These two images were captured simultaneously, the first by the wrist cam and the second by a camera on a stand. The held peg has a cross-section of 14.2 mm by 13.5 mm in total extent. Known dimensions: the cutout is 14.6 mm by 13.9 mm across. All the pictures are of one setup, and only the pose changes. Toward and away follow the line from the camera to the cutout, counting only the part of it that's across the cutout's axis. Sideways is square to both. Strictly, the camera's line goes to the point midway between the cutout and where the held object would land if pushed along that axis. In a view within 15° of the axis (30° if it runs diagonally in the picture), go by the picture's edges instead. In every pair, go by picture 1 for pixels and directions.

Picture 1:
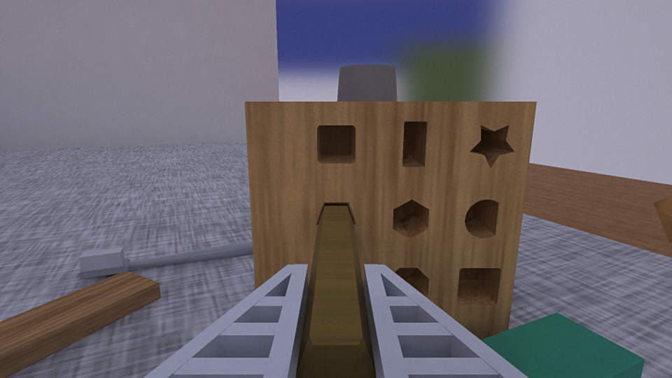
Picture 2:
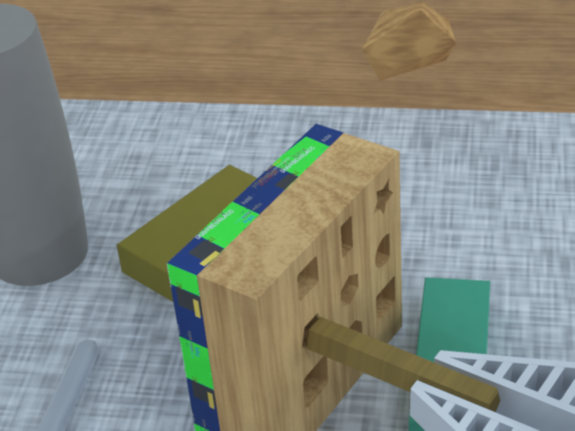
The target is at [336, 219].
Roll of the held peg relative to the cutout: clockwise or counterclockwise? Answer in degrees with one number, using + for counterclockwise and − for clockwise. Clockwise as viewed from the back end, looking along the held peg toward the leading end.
0
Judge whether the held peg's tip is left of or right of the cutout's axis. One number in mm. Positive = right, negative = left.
-0.1
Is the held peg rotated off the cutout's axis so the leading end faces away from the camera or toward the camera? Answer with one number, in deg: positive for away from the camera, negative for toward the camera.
0
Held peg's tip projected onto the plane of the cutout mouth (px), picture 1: [336, 219]
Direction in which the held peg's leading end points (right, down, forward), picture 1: [0.00, -0.23, 0.97]

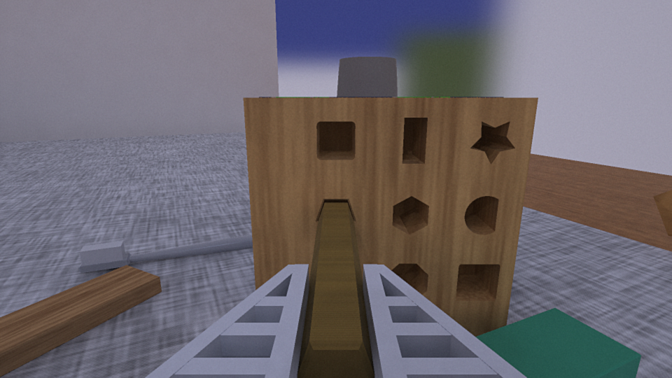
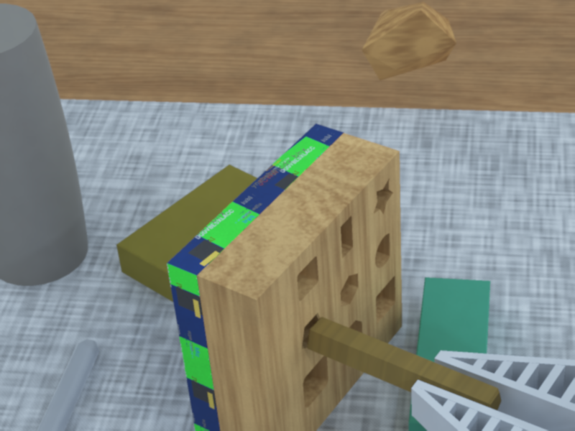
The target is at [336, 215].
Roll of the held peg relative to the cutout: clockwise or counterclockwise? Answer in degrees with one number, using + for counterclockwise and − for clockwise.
0
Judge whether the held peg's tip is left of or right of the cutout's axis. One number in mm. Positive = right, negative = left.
0.0
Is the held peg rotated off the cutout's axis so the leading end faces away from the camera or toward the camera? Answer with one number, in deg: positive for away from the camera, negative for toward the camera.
0
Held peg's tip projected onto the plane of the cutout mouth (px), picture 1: [335, 215]
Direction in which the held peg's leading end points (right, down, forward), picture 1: [0.00, -0.25, 0.97]

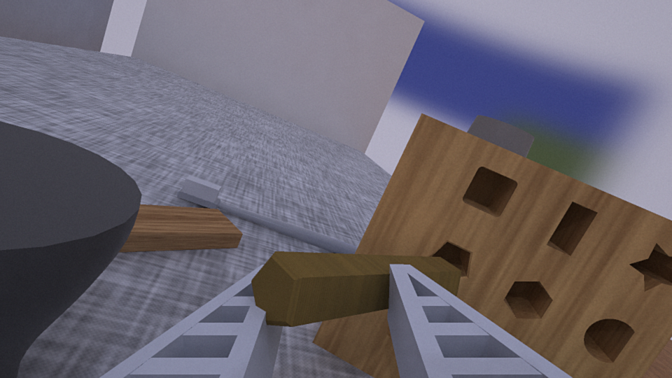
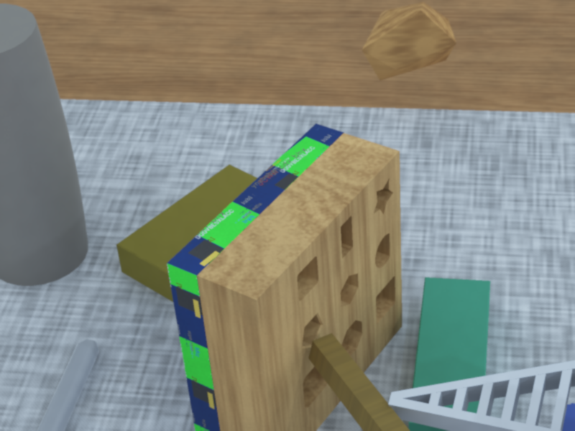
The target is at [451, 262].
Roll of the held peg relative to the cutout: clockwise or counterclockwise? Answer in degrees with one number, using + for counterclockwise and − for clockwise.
0
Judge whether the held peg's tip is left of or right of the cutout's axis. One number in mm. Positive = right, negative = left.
-3.7
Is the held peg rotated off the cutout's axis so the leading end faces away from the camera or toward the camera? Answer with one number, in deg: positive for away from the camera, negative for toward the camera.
22
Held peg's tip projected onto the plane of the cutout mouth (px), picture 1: [443, 273]
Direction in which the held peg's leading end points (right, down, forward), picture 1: [0.63, 0.16, 0.76]

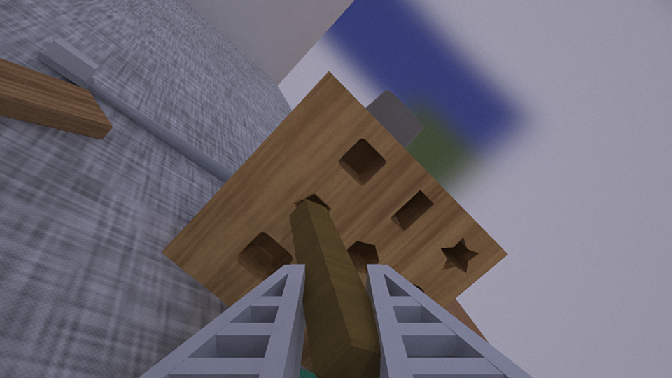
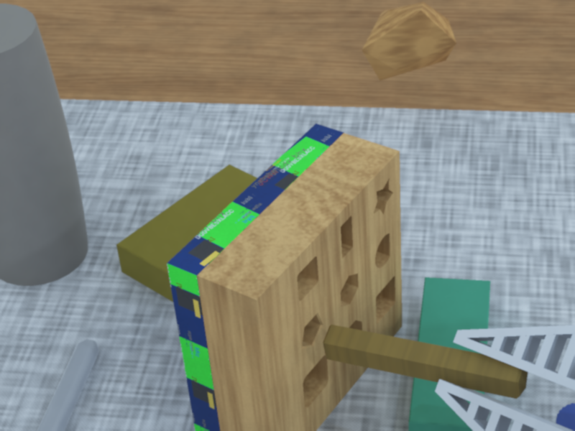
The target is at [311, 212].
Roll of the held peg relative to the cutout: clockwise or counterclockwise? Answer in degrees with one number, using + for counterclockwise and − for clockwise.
19
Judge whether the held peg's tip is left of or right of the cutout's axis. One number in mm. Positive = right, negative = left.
-0.8
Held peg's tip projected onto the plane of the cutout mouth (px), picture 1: [310, 208]
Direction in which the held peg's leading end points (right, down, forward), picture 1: [-0.18, -0.26, 0.95]

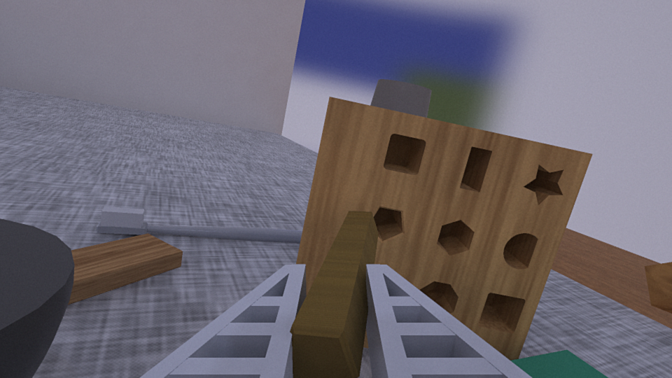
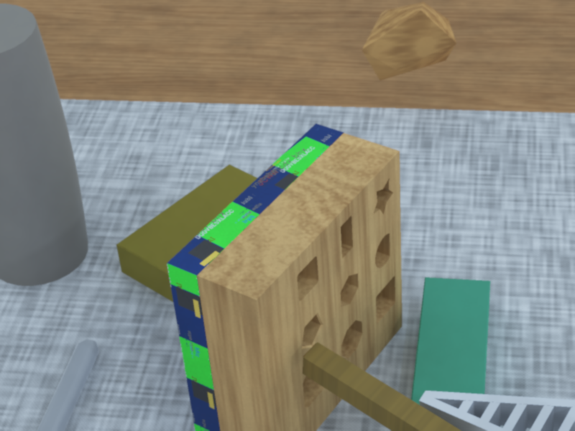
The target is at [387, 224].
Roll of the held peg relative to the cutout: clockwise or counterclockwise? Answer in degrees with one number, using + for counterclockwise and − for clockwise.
12
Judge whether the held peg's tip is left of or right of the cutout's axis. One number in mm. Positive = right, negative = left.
-10.2
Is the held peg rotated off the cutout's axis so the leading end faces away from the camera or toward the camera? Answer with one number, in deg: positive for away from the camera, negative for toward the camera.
5
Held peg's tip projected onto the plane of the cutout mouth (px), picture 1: [359, 220]
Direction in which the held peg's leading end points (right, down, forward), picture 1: [0.16, -0.18, 0.97]
